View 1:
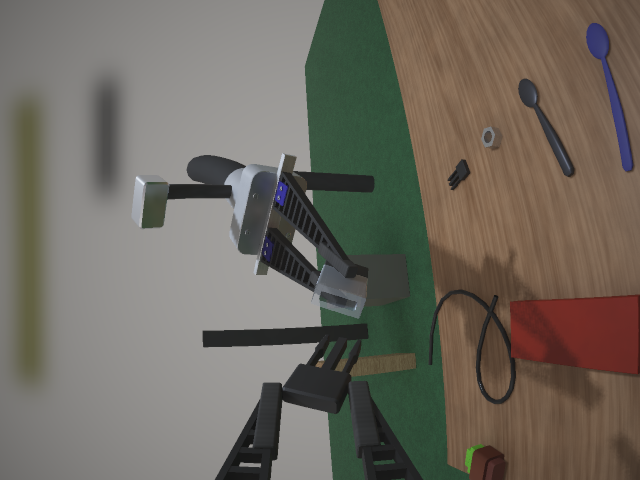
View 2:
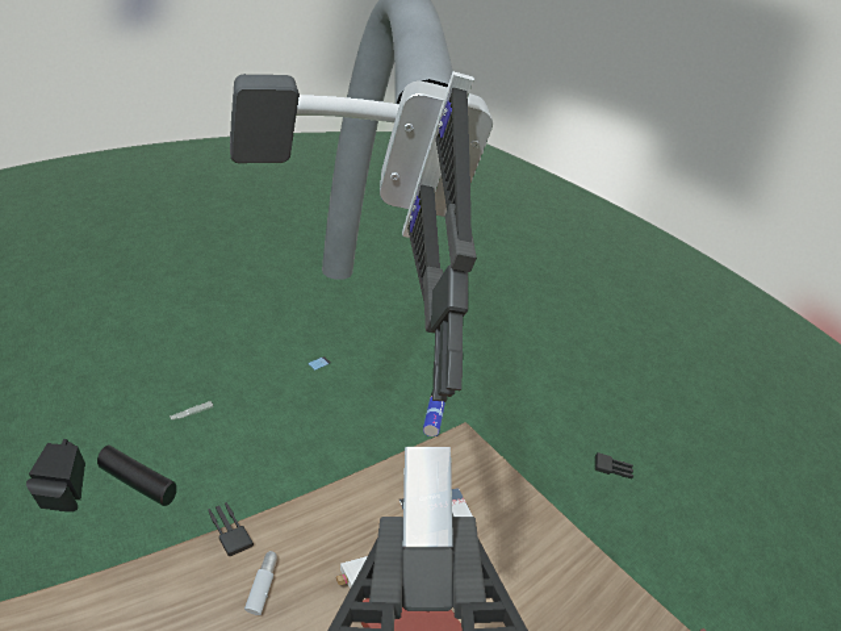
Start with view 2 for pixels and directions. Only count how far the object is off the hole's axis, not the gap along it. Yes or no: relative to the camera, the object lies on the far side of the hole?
Yes
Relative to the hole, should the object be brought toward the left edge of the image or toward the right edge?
It should be brought toward the left edge.
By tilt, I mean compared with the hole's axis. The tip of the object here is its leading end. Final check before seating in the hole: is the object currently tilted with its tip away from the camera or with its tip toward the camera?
It is tilted with its tip 10.5° away from the camera.
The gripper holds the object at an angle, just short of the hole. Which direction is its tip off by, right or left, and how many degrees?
Left, 2.7 degrees
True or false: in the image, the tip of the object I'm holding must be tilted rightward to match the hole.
True
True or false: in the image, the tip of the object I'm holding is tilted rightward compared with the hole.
False
